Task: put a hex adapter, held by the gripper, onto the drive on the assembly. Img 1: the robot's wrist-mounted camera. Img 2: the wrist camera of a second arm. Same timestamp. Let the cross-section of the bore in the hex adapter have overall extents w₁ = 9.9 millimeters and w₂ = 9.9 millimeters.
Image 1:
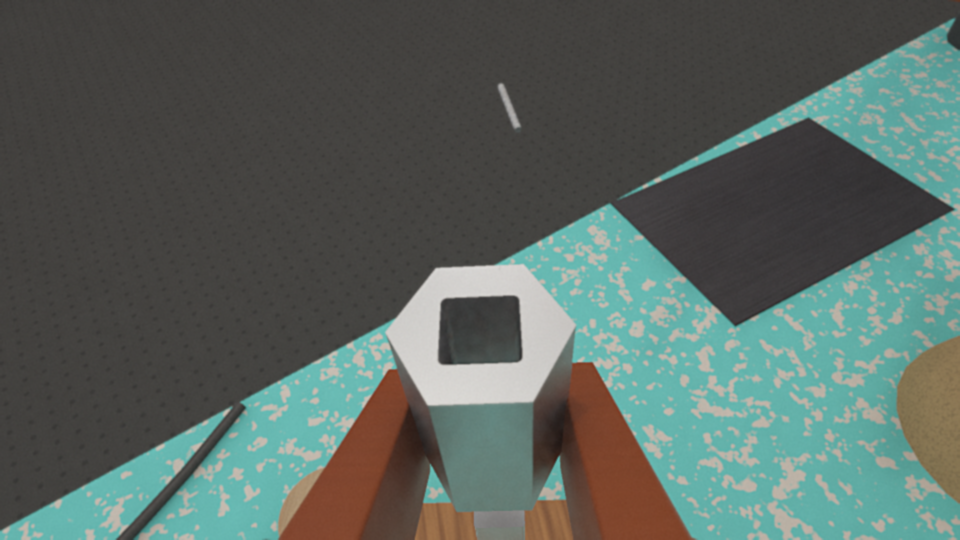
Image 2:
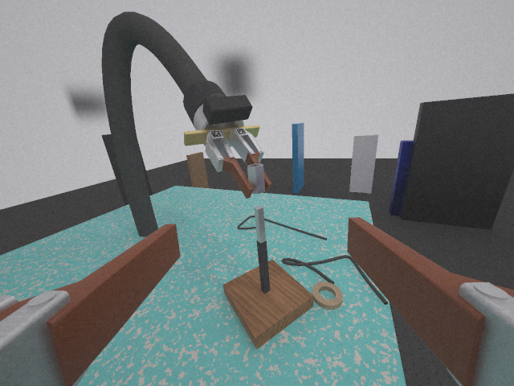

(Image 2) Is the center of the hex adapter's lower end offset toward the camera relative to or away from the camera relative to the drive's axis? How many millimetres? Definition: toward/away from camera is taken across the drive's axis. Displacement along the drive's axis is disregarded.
0.0 mm

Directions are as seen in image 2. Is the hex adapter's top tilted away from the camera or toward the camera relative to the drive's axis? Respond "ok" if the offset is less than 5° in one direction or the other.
ok

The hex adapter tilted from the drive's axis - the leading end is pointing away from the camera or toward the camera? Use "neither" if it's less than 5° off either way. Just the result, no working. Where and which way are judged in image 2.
neither

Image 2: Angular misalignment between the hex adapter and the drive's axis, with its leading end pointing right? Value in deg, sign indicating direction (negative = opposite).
0

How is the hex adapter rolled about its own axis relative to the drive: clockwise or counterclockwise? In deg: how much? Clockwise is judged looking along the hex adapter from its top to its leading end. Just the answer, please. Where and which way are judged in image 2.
0°

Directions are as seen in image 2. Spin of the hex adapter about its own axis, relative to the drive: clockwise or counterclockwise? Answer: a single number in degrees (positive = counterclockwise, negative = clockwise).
0
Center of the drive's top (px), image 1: [498, 501]
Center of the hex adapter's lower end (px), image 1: [493, 449]
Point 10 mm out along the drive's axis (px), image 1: [496, 481]
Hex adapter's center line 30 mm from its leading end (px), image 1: [481, 346]
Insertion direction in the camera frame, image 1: [0.06, 0.65, 0.75]
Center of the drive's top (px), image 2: [258, 207]
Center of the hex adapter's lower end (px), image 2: [257, 191]
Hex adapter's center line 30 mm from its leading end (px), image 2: [255, 168]
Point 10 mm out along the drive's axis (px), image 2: [258, 200]
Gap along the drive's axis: 23.4 mm
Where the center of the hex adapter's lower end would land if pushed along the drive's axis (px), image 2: [258, 207]
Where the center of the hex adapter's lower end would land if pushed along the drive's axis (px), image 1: [498, 501]
